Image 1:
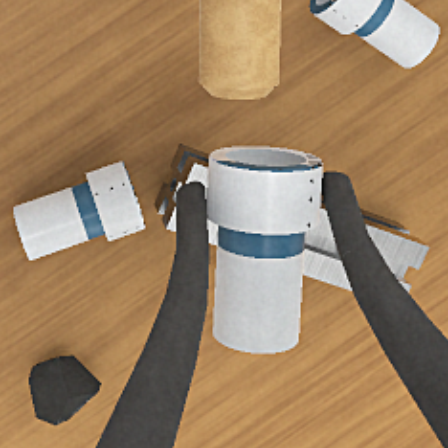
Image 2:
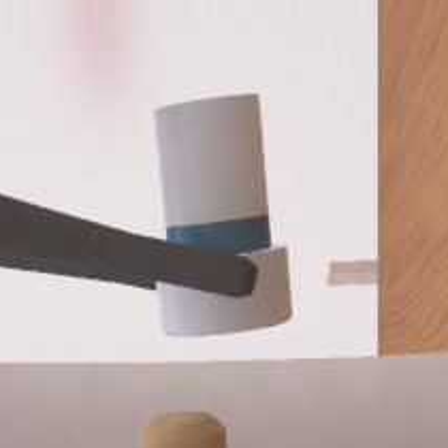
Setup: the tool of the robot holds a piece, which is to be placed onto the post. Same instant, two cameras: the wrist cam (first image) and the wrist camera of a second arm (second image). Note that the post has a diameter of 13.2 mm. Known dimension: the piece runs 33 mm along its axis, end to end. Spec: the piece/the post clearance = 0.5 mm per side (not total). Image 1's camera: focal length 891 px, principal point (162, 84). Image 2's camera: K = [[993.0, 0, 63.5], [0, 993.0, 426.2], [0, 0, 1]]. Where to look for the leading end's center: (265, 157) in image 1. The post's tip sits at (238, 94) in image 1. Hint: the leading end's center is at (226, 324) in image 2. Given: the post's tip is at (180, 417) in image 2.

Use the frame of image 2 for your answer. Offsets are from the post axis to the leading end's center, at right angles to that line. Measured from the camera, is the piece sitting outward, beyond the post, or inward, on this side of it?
Outward

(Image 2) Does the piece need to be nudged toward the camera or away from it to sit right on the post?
Toward it

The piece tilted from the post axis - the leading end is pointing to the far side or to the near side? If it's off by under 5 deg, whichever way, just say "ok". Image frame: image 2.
ok

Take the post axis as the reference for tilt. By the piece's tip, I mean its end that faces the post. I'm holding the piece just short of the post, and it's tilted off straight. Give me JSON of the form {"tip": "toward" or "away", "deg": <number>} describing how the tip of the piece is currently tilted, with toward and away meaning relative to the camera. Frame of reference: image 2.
{"tip": "away", "deg": 2}

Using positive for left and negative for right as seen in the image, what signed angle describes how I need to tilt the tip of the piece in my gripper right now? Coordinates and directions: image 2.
2°

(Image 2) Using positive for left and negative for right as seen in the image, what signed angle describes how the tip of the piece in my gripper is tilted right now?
-2°

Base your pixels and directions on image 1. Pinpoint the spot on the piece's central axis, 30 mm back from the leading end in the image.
(256, 319)

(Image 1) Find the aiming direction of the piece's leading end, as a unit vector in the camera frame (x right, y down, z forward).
[0.04, -0.99, -0.13]

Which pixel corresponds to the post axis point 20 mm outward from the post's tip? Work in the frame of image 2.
(172, 284)

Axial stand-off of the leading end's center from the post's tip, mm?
12.9 mm

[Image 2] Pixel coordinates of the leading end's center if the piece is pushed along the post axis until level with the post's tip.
(230, 406)

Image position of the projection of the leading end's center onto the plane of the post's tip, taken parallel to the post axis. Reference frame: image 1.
(267, 85)

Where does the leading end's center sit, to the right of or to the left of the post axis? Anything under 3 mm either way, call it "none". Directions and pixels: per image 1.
right

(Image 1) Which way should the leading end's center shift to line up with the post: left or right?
left
